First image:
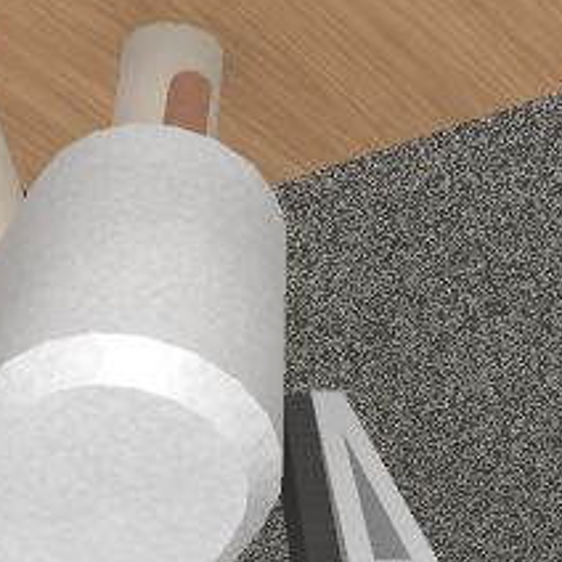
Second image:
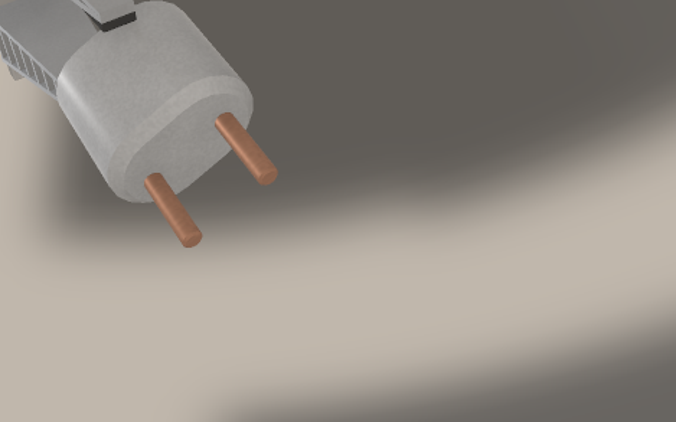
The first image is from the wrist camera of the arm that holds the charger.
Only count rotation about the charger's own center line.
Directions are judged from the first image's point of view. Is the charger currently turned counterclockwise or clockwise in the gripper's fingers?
Clockwise
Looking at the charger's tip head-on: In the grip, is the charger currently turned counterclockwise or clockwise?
Counterclockwise
